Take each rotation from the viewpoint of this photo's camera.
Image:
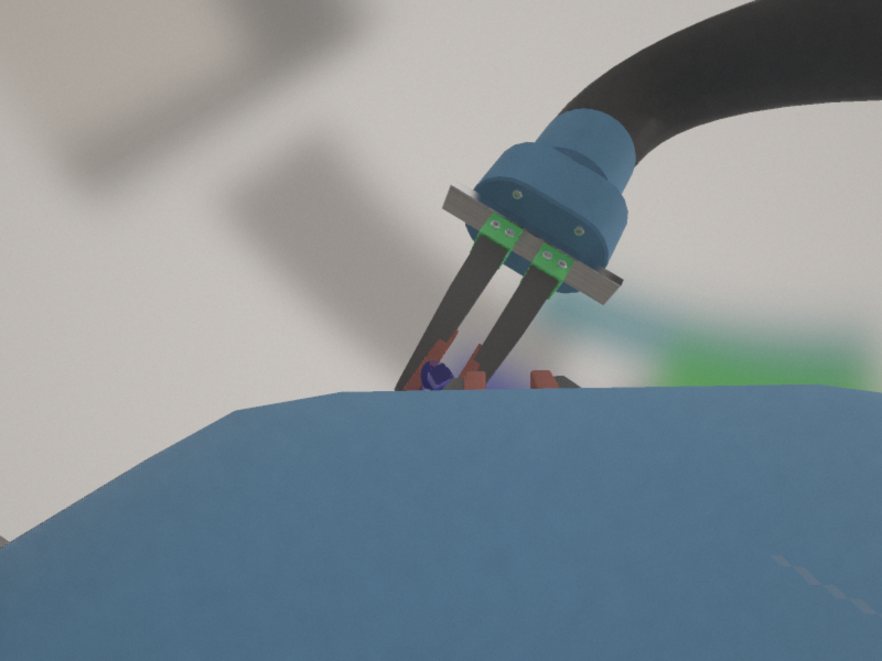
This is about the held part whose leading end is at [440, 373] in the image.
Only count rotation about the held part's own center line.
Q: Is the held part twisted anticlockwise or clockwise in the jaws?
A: Clockwise
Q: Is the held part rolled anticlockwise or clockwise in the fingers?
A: Clockwise
